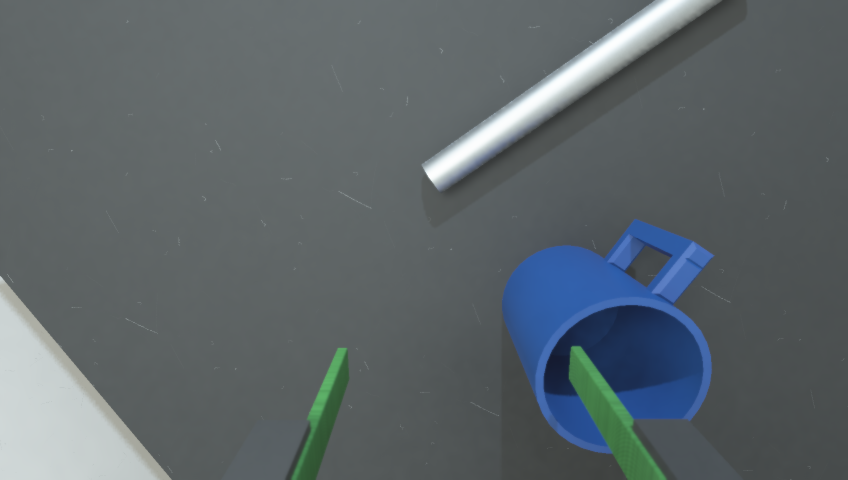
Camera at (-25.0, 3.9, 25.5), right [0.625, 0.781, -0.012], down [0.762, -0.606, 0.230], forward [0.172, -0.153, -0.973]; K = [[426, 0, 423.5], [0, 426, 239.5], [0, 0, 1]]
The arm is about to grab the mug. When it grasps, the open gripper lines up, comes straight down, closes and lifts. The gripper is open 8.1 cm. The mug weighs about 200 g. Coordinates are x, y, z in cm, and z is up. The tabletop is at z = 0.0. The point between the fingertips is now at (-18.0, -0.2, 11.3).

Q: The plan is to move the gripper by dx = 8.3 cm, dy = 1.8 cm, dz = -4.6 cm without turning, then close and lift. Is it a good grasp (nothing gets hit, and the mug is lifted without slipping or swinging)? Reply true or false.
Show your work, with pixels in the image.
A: Open fingertips: (501, 413) and (664, 413)
Their height above the table: 6.6 cm
Way in: clear.
The fingers overlap it by 2.1 cm from their tips.
They meet a corner or a slope.
That's too steep for friction to hold.
Answer: false

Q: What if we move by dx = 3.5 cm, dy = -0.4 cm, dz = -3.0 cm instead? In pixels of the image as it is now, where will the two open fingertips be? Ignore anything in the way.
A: (405, 389) and (584, 388)

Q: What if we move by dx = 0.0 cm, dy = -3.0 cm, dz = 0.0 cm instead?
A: (289, 408) and (503, 407)

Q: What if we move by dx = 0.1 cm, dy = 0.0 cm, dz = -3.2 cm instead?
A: (364, 329) and (548, 328)

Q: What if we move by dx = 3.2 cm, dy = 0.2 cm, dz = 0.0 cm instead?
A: (406, 420) and (620, 419)
